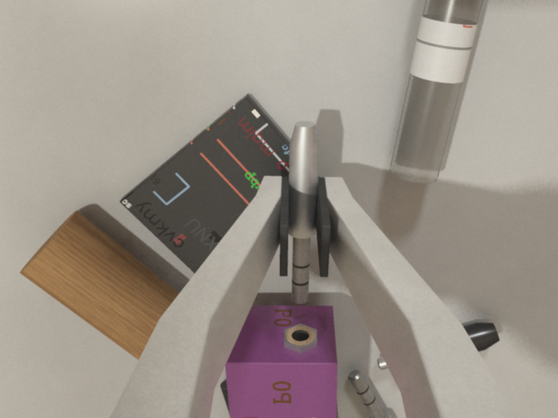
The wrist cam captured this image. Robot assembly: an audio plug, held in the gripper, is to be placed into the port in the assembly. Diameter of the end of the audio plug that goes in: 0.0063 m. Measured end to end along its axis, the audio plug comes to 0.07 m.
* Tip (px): (299, 300)
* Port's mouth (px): (300, 335)
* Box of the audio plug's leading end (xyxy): [294, 297, 305, 304]
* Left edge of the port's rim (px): (291, 335)
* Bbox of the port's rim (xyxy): [291, 329, 309, 341]
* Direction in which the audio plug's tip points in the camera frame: [-0.01, 0.90, 0.45]
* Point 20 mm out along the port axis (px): (299, 290)
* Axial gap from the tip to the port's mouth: 9 mm
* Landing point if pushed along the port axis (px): (300, 319)
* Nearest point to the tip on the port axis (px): (300, 316)
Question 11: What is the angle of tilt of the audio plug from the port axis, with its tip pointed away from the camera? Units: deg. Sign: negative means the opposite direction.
0
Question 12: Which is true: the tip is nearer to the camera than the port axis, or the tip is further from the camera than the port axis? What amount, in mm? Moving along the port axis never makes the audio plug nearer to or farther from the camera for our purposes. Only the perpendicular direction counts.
Further, 10 mm
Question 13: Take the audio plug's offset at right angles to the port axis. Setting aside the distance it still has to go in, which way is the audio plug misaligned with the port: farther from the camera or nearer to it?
Farther
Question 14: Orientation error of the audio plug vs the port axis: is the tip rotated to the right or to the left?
Left
